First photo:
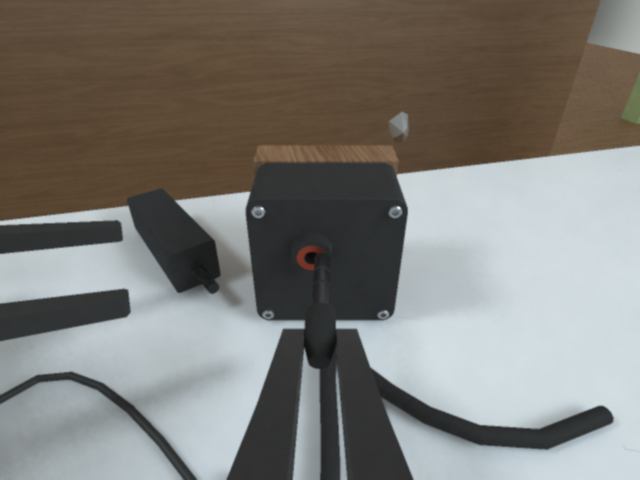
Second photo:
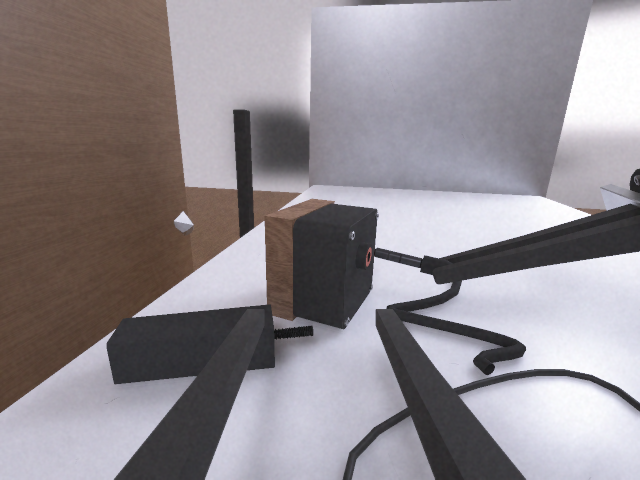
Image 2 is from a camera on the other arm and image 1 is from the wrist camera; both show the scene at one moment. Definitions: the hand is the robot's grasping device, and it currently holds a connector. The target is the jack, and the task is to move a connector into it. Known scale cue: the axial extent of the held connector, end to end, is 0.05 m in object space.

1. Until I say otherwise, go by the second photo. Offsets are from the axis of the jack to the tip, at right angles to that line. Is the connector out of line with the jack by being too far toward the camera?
No
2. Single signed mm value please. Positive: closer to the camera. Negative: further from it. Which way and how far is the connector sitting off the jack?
-3
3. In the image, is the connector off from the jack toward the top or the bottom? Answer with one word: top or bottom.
top
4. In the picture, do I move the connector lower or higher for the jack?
Move it lower in the picture.
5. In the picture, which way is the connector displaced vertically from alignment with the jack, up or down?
Up
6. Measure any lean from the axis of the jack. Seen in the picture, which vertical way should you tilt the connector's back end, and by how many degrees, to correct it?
Up, 4°
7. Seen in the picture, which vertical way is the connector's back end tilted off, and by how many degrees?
Down, 4°
